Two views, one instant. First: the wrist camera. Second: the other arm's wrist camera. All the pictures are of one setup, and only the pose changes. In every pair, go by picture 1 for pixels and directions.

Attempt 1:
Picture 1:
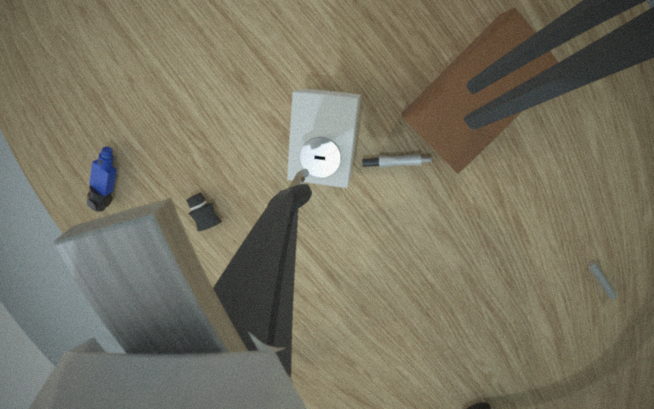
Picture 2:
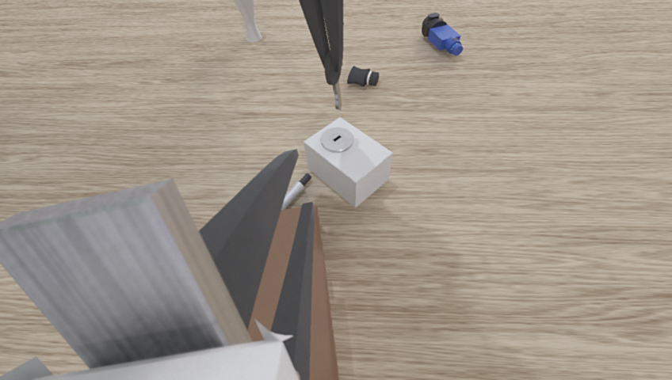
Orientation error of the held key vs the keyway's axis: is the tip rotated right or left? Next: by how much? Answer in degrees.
0°
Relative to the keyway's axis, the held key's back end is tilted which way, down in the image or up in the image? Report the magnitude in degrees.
6° down
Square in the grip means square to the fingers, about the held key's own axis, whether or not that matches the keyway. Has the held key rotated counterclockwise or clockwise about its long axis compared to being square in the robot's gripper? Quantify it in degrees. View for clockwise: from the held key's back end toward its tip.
9° counterclockwise
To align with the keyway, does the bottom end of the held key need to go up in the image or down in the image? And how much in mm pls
0.8 mm up
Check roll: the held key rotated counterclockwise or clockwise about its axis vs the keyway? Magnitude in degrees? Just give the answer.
27° counterclockwise
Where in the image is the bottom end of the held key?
(304, 170)
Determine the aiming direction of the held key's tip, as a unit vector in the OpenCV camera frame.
[0.15, -0.49, 0.86]

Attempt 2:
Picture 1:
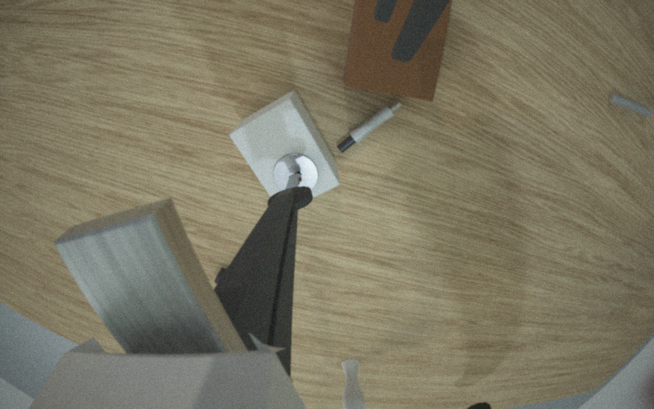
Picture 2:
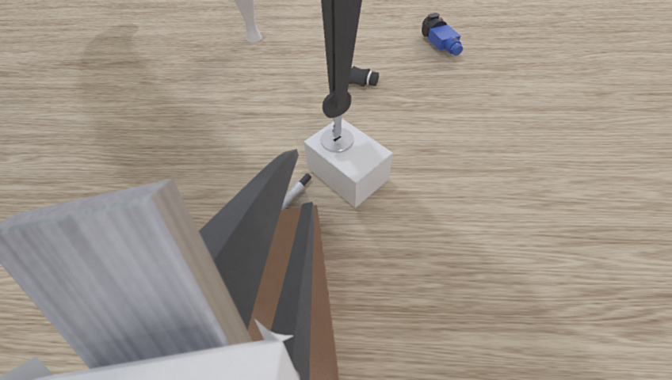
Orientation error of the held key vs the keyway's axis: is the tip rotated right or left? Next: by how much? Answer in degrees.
2° right
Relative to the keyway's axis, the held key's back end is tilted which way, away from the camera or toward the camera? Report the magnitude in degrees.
4° toward
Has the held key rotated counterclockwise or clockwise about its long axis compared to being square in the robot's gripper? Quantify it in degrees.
0°
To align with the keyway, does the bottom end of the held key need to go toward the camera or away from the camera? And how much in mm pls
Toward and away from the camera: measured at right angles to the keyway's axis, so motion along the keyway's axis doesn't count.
2.0 mm away
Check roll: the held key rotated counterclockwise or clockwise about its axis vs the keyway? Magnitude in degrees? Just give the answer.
15° clockwise
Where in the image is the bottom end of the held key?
(296, 175)
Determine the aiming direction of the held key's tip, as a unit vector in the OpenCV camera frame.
[0.00, -0.41, 0.91]

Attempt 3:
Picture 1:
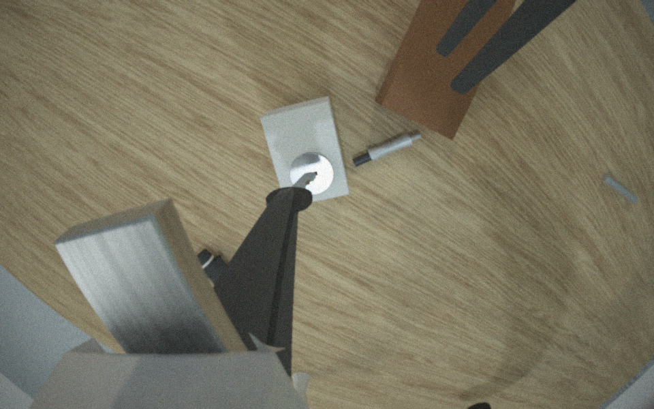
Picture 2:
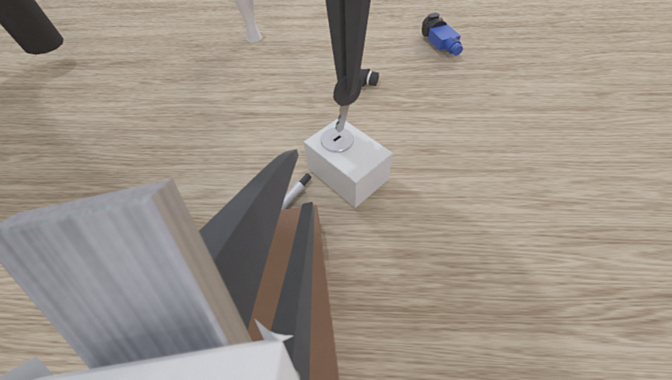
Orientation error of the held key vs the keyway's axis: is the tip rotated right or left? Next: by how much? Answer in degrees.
16° right
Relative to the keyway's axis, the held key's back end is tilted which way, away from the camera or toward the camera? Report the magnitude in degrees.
5° away
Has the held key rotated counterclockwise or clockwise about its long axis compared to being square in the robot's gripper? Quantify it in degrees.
11° clockwise
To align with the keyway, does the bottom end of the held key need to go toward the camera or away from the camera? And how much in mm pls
4.9 mm away
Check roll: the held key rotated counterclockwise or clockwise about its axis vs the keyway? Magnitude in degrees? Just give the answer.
11° clockwise
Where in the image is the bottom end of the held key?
(312, 173)
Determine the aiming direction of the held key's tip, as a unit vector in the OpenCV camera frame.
[0.28, -0.44, 0.85]

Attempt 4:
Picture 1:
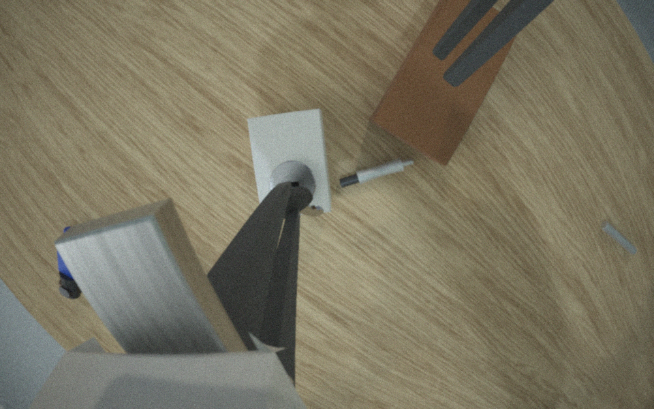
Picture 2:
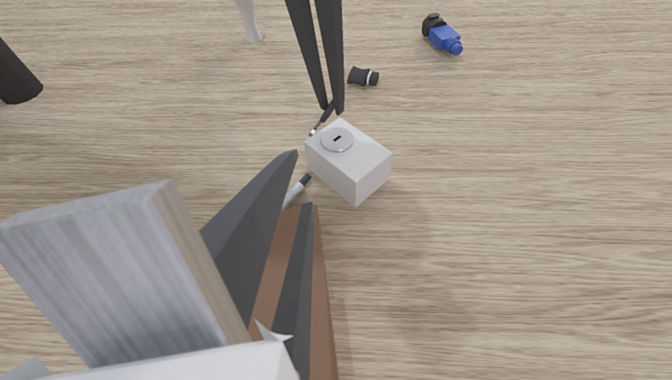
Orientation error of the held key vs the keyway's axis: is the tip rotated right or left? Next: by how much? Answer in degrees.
23° right
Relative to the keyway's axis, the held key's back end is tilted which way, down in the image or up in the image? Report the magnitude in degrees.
22° up
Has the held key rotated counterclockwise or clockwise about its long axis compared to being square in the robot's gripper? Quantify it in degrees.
32° counterclockwise
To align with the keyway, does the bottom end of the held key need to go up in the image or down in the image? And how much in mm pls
17.8 mm up
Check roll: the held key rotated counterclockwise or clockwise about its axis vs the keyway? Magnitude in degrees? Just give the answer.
30° counterclockwise
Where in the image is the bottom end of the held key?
(320, 212)
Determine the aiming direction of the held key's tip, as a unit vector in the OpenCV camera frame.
[0.40, 0.14, 0.90]
